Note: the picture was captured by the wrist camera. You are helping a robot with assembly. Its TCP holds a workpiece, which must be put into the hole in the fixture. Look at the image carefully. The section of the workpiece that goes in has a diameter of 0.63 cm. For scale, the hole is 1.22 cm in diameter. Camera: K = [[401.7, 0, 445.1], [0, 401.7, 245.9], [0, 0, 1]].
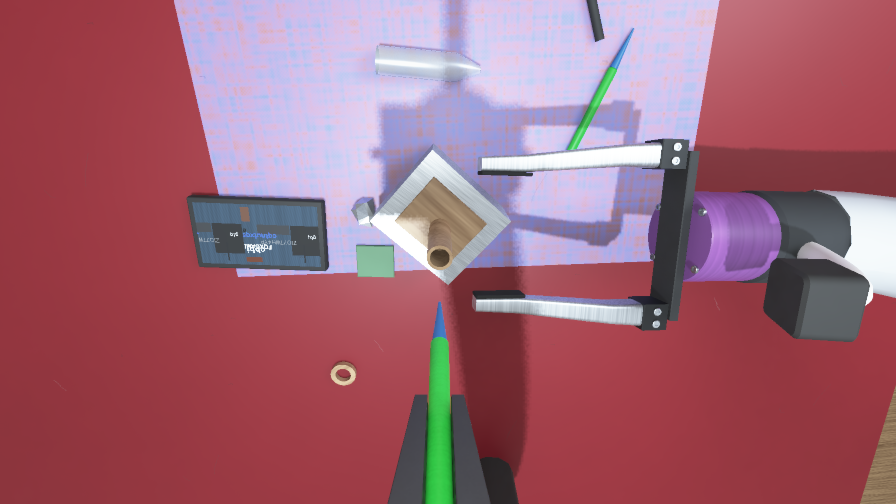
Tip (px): x=439, y=302
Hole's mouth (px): x=439, y=258
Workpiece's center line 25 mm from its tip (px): x=439, y=335
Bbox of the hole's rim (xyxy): [429, 248, 449, 267]
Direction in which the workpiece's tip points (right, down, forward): [-0.01, -0.41, 0.91]
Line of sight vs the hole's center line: 22°
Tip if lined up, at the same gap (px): x=439, y=307
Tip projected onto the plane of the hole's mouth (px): x=439, y=253
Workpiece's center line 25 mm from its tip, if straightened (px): x=439, y=331
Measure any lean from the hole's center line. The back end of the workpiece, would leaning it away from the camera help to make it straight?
No
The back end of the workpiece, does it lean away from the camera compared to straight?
Yes
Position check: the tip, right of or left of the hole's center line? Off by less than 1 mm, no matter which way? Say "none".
none
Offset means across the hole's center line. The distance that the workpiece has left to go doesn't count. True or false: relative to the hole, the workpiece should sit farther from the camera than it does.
True
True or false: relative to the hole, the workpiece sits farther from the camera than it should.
False
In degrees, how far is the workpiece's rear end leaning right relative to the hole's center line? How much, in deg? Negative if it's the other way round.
0
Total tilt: 5°
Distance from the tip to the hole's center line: 0.0027 m
